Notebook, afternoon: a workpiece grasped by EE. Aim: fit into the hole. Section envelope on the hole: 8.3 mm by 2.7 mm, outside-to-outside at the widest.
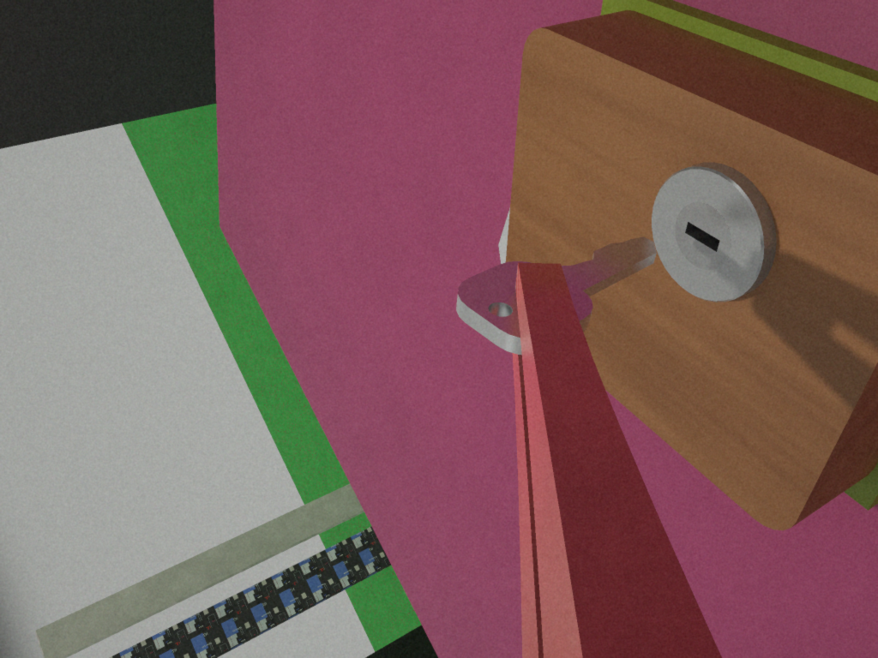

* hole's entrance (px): (702, 236)
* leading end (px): (647, 244)
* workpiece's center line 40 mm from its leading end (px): (503, 315)
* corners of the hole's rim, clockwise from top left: (688, 221), (720, 240), (716, 251), (685, 232)
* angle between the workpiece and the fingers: 48.2°
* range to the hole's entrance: 15.9 cm
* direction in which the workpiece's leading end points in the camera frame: [0.75, -0.36, 0.56]
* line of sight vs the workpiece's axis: 39.4°
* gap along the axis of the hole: 11.5 mm
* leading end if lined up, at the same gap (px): (660, 253)
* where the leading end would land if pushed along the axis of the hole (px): (688, 228)
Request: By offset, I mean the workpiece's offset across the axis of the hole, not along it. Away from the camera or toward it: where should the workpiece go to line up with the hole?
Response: Toward it
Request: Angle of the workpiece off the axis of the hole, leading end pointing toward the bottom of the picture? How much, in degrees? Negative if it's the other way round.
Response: -3.4
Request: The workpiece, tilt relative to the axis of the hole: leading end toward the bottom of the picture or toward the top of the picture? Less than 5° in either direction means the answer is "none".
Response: none
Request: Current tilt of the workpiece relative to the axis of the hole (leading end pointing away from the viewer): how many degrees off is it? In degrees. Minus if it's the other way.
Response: 9.0
